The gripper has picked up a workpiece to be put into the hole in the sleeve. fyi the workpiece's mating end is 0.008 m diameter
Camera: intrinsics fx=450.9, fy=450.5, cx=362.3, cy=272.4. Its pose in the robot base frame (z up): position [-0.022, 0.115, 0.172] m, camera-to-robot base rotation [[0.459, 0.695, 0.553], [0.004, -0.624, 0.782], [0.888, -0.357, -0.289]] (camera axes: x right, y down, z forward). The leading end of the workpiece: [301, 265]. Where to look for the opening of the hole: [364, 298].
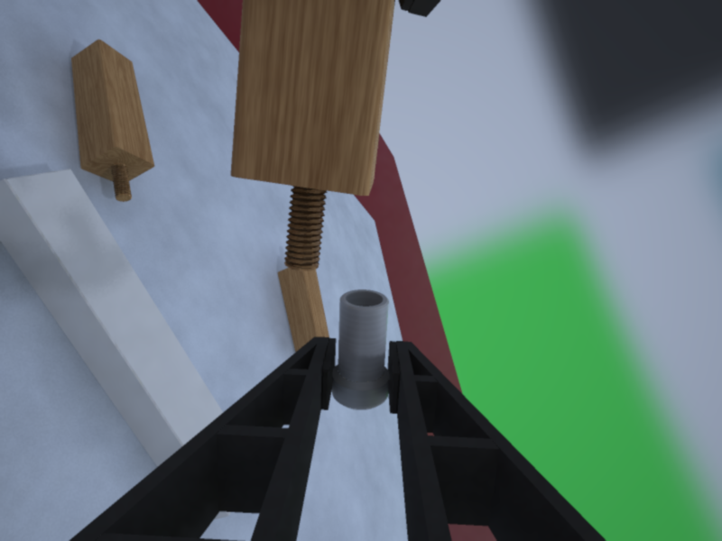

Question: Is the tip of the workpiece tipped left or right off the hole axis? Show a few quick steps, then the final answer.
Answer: Tip at [301, 265]
50 mm back along its center line: [325, 18]
If it were straight, that would be at [299, 14]
The difference has a component of 25.7 px right
At about 5.32 px/mm, that's 25.7 / 5.32 = 4.8 mm
Its rear end leans asin(4.8 / 50) = 6° that way, so its tip points left
=> left
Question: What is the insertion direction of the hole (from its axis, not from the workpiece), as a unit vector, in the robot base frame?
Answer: [0.83, -0.31, -0.47]
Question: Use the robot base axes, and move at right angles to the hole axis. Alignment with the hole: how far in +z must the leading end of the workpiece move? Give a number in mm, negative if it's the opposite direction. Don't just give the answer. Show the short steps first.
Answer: Move right ≈ 15.0 mm, along [0.51, 0.04, 0.86]
Move away from the camera ≈ 6.6 mm, along [0.25, 0.95, -0.19]
z: 15.0 × 0.86 + 6.6 × -0.19 = 11.6 mm
=> 11.6
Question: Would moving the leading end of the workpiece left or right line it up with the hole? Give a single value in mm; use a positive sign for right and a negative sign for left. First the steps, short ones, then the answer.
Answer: Tip at [301, 265], hole at [364, 298]
Gap along the axis ≈ 10.8 mm
Pushed straight in, it lands at [301, 308]
Its miss has a component of 62.1 px left
Scale that way ≈ 4.14 px/mm
Offset = 62.1 / 4.14 = 15.0 mm
=> 15.0
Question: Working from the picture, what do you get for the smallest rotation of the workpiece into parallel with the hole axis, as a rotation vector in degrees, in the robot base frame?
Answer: [0, -5, 3]
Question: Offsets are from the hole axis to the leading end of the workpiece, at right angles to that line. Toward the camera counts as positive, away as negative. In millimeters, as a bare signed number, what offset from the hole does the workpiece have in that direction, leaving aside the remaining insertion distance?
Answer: 6.6
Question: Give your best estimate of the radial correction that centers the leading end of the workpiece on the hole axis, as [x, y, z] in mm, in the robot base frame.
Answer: [9.2, 6.9, 11.7]
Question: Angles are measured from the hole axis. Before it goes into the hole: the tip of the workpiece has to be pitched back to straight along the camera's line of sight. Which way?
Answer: Away from the lens
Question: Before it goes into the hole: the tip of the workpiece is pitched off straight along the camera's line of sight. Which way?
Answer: Toward the lens
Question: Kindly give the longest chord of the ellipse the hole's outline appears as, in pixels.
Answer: 38
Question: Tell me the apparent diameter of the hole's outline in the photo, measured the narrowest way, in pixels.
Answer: 15
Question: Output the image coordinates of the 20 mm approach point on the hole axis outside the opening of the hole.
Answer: [367, 220]
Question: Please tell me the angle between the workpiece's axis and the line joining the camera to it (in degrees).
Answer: 72
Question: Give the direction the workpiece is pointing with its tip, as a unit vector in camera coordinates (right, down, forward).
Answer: [-0.13, 0.94, 0.31]
